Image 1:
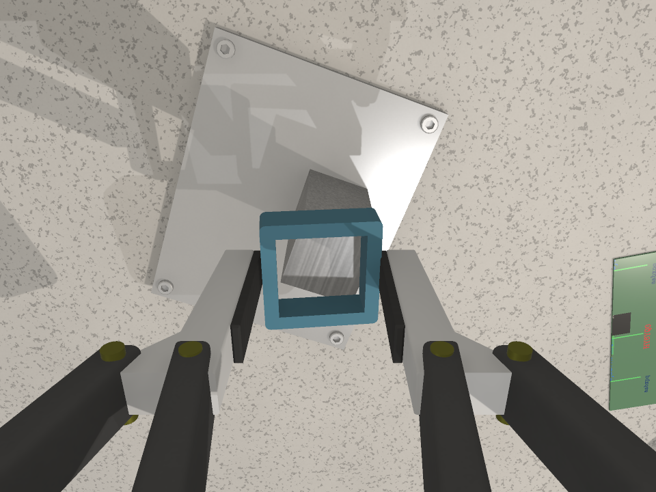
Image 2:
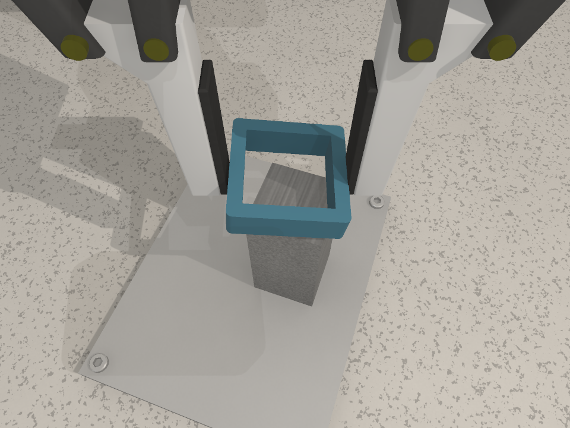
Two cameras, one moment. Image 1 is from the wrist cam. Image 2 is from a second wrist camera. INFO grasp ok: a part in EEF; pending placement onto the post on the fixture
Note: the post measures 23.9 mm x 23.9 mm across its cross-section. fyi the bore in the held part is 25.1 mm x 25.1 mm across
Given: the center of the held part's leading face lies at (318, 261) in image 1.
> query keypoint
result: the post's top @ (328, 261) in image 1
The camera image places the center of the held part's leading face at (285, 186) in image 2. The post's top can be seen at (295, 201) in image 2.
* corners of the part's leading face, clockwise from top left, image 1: (259, 211), (376, 207), (371, 304), (265, 311)
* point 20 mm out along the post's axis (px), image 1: (329, 294)
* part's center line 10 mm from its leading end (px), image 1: (322, 277)
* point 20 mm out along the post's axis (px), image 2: (296, 160)
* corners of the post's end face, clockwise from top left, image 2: (272, 162), (343, 182), (321, 246), (244, 222)
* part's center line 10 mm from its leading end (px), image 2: (289, 167)
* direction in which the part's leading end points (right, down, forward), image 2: [-0.11, 0.49, 0.87]
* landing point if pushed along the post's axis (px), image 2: (285, 195)
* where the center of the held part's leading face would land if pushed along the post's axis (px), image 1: (319, 254)
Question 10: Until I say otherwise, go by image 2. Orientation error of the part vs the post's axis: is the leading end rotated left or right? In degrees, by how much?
left, 6 degrees
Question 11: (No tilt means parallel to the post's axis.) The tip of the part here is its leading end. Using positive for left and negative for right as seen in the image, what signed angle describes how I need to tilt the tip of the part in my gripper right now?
-6°
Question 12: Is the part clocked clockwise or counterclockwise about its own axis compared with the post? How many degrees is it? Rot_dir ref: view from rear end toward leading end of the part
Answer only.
counterclockwise, 20 degrees
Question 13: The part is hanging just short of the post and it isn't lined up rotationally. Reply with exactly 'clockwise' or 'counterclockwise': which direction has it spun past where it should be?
counterclockwise
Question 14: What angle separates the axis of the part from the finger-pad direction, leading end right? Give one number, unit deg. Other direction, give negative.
-6
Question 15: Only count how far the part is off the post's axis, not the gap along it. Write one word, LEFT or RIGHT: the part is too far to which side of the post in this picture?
LEFT
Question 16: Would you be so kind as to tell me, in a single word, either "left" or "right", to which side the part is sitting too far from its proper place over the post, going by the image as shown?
left
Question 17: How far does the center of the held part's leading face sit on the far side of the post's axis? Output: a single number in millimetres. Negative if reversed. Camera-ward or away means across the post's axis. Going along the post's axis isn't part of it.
2.3
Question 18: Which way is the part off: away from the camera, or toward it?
away
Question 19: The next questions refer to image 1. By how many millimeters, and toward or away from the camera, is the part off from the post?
2.4 mm toward the camera.
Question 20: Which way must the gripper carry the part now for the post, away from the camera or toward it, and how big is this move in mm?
Away from the camera, 2.4 mm.
